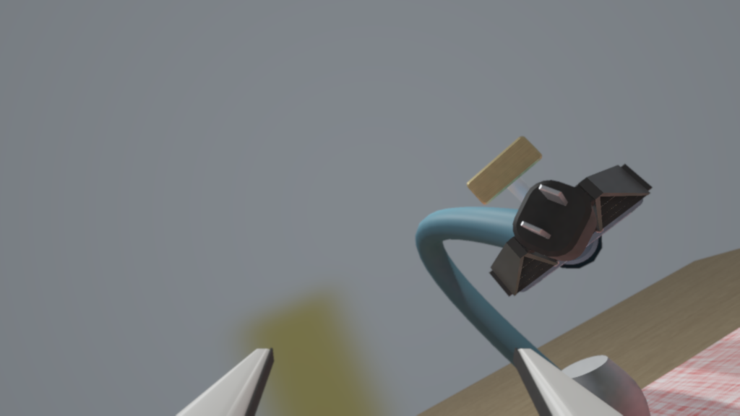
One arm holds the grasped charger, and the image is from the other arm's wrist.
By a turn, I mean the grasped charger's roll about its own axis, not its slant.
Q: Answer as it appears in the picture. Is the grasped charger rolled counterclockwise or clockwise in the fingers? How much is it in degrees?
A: Counterclockwise, 23.8°
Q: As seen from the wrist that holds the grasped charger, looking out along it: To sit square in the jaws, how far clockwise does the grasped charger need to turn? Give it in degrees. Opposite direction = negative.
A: -23.8
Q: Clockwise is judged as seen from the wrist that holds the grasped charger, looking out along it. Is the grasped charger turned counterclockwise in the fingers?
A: No
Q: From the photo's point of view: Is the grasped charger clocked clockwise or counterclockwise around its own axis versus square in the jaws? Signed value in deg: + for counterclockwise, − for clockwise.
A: 23.8
